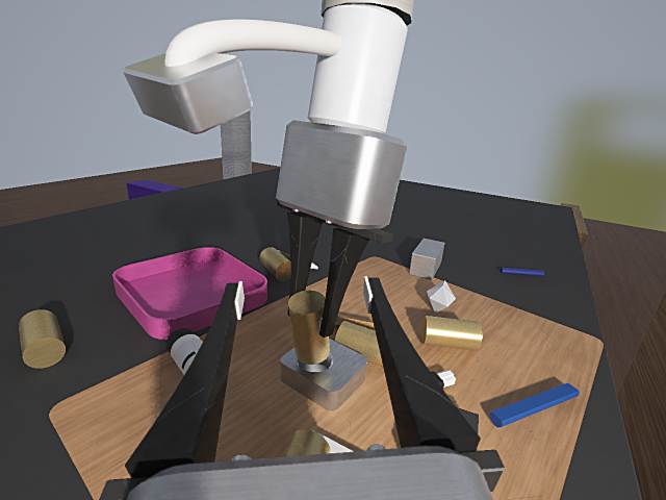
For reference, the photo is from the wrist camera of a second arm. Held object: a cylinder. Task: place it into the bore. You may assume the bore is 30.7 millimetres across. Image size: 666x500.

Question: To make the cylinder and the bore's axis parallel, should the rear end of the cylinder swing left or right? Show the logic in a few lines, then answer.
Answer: Leading end at (312, 351)
50 mm back along its center line: (307, 306)
If it were straight, that would be at (314, 301)
The difference has a component of 7.2 px left
At about 1.23 px/mm, that's 7.2 / 1.23 = 5.9 mm
Its rear end leans asin(5.9 / 50) = 7° that way, so its leading end points right
So: right

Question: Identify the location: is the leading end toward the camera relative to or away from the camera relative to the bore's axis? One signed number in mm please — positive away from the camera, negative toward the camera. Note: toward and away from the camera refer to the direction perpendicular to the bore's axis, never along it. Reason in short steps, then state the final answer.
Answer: Leading end at (312, 351), bore at (314, 358)
Gap along the axis ≈ 10.2 mm
Pushed straight in, it lands at (312, 360)
Its miss has a component of 1.8 px toward the camera
Scale that way ≈ 0.74 px/mm
Offset = 1.8 / 0.74 = 2.4 mm
So: -2.4

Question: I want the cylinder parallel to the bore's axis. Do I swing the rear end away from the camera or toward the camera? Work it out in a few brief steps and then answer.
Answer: If it were straight, the cylinder would be seen about 52° from end-on
It's seen about 44° from end-on
Its rear end leans 52 - 44 = 8° toward the camera, so its leading end points away from the camera
So: away
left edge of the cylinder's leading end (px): (295, 352)
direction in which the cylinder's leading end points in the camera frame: [0.06, 0.86, 0.51]
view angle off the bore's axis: 51 degrees
